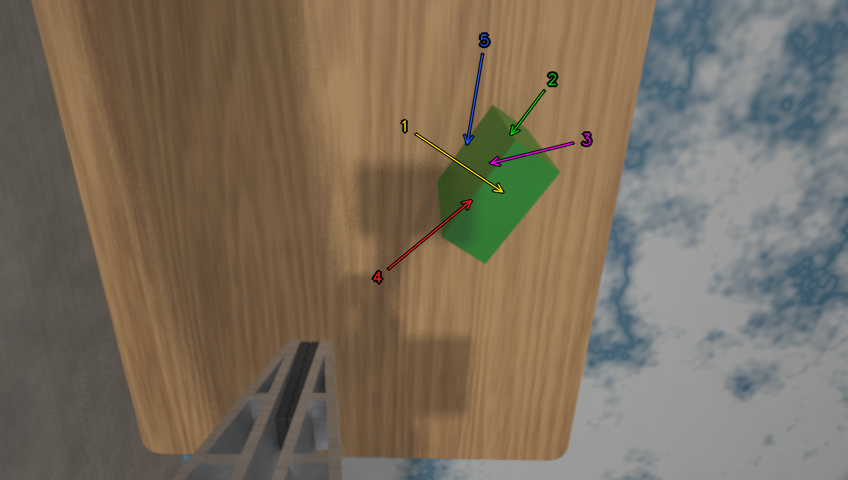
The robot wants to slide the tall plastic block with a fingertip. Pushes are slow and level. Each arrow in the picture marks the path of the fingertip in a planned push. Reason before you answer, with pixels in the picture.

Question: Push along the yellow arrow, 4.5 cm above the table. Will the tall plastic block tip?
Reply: Center of mass: [489, 177]
Path: [416, 134] to [502, 191]
The push is 4.5 cm up, and the edge of the base is 1.1 cm past the center of mass.
Tipping takes table friction over about 0.2, and most tables have more.
Answer: Yes
